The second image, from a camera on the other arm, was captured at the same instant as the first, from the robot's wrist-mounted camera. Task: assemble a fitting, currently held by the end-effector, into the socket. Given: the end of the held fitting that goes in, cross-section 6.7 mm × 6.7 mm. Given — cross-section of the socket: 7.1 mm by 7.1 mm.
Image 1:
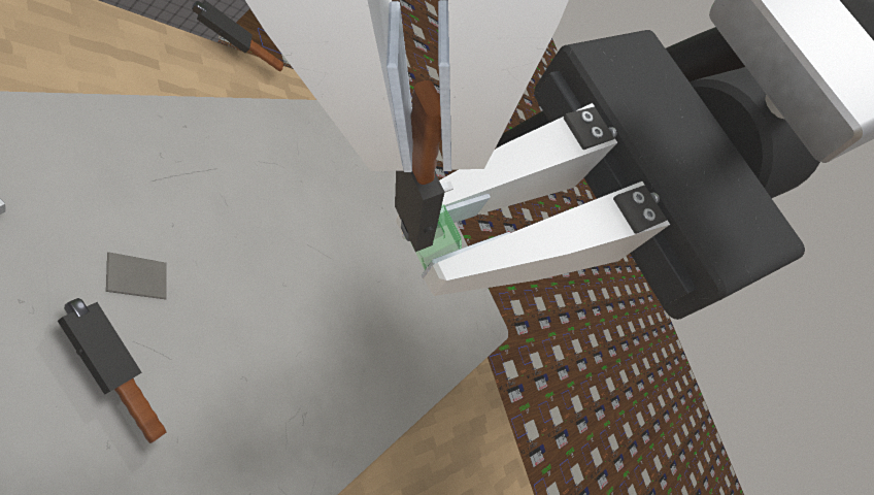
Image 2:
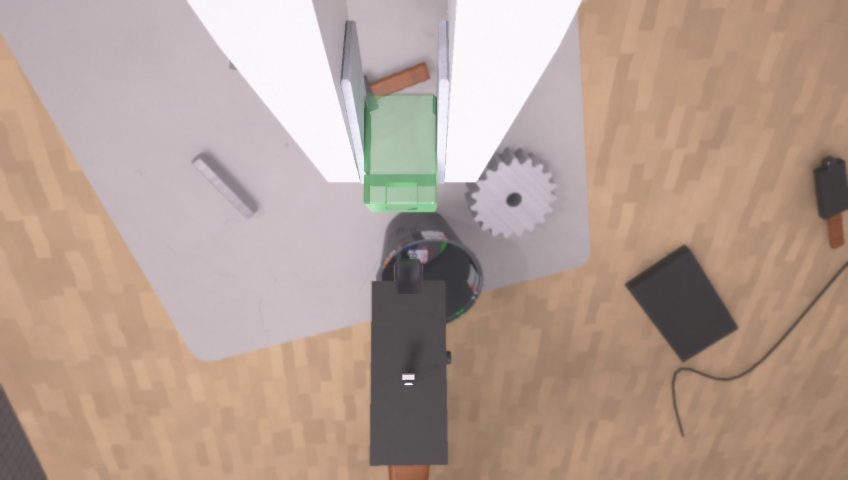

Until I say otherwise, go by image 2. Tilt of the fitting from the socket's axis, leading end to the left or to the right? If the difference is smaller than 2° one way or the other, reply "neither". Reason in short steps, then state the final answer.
Leading end at [408, 260]
30 mm back along its center line: [408, 392]
If it were straight, that would be at [408, 389]
The difference has a component of 0.4 px to the right
At about 4.38 px/mm, that's 0.4 / 4.38 = 0.1 mm
Its tail end leans asin(0.1 / 30) = 0° that way
So: neither
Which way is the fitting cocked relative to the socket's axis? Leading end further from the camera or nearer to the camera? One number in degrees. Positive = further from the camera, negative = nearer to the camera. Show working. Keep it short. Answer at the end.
Leading end at [408, 260]
30 mm back along its center line: [408, 392]
If it were straight, that would be at [408, 389]
The difference has a component of 4.0 px nearer to the camera
At about 0.9 px/mm, that's 4.0 / 0.9 = 4.4 mm
Its tail end leans asin(4.4 / 30) = 8° that way, so its leading end points further from the camera
So: 8
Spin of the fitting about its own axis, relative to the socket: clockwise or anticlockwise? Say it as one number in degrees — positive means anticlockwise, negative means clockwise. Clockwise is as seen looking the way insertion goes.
-2
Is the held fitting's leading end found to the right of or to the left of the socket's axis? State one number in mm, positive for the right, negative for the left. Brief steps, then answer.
Leading end at [408, 260], socket at [401, 208]
Gap along the axis ≈ 11.5 mm
Pushed straight in, it lands at [408, 212]
Its miss has a component of 7.0 px to the right
Scale that way ≈ 4.34 px/mm
Offset = 7.0 / 4.34 = 1.6 mm
So: 1.6
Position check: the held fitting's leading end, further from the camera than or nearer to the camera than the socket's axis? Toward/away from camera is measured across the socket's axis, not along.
further
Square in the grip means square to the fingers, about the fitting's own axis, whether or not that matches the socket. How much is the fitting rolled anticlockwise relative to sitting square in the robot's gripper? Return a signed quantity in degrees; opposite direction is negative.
24
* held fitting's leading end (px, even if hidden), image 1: [412, 231]
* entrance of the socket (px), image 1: [432, 229]
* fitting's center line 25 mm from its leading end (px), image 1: [416, 200]
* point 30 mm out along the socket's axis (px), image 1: [426, 198]
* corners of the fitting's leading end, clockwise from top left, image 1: [402, 227], [416, 222], [423, 235], [408, 241]
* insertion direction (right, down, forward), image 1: [0.05, 0.28, 0.96]
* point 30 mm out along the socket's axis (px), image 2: [401, 343]
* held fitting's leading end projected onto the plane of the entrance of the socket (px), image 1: [415, 241]
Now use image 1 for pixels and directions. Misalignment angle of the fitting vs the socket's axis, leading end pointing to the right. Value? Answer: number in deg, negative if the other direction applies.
-8
